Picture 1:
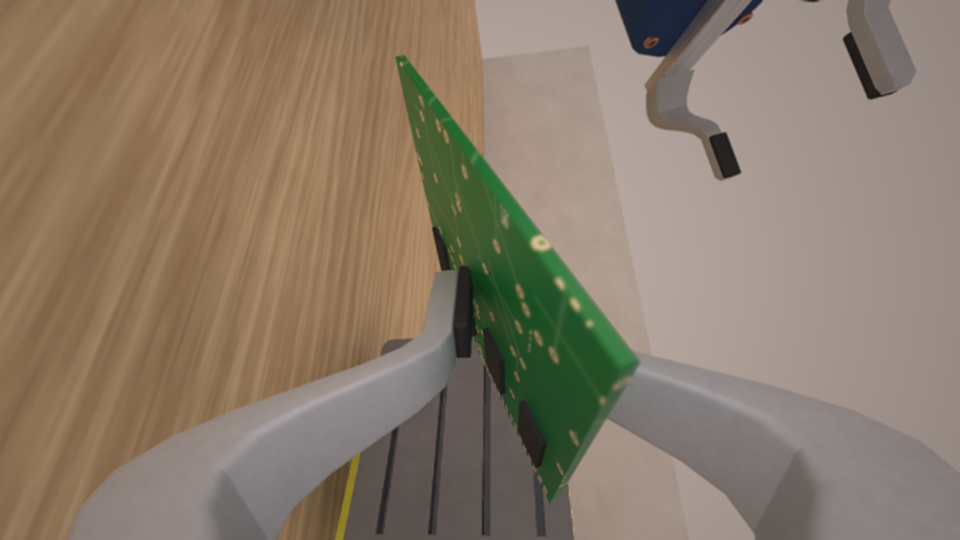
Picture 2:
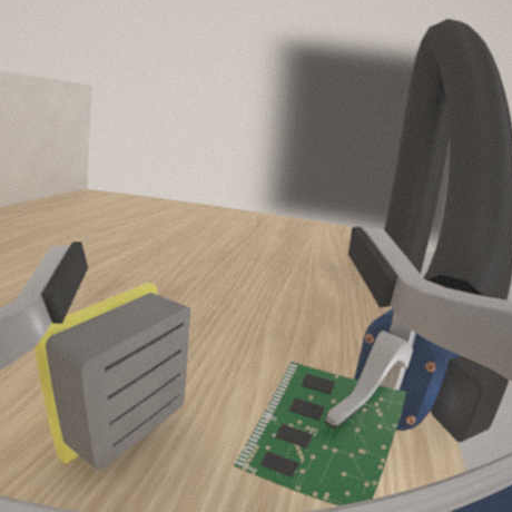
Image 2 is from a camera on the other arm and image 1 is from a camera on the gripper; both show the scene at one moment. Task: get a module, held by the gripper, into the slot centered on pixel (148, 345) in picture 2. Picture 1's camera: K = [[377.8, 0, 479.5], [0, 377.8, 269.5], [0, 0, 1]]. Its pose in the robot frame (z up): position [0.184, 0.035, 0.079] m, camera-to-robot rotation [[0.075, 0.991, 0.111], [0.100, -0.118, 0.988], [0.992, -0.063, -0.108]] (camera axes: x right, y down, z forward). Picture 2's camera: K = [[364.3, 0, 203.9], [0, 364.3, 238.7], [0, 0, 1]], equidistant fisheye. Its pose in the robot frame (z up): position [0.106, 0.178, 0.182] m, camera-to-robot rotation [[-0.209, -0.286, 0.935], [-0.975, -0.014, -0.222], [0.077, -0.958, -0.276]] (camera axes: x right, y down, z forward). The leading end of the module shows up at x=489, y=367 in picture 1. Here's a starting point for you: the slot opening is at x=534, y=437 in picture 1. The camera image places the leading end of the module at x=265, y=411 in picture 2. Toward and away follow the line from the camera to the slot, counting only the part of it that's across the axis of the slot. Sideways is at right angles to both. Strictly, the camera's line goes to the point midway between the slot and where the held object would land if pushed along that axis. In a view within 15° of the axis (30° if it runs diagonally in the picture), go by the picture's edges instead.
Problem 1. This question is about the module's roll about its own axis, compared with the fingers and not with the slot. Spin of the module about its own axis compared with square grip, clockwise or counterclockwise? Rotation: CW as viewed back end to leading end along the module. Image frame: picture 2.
counterclockwise
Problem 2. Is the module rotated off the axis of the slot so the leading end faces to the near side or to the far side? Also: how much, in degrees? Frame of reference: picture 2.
far side, 2.4°
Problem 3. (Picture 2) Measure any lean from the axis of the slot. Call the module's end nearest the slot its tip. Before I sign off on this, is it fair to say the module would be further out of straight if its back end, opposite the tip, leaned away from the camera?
No
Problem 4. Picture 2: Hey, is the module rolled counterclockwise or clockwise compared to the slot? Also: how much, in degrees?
counterclockwise, 24.3°
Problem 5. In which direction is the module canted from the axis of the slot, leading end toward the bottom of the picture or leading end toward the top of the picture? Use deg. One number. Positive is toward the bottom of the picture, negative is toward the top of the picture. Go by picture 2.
2.8
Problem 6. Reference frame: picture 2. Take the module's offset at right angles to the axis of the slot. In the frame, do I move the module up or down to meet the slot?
up
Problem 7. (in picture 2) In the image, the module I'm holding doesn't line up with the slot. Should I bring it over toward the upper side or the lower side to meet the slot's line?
upper
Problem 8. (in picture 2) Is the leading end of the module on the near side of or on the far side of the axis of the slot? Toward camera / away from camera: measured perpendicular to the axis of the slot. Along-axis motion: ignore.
far side
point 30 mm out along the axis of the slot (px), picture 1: x=533, y=408
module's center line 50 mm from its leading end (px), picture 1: x=473, y=199
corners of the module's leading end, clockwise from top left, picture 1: x=444, y=281, x=450, y=279, x=554, y=495, x=547, y=498
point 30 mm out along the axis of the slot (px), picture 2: x=197, y=368
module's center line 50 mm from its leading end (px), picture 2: x=372, y=445
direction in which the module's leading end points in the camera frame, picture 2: [-0.83, -0.15, 0.53]
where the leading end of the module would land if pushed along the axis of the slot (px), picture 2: x=151, y=358
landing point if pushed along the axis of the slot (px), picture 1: x=508, y=445
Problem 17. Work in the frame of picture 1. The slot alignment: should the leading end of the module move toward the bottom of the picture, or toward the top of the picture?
up
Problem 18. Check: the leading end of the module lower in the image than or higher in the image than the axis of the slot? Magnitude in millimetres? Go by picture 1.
lower, 2.5 mm
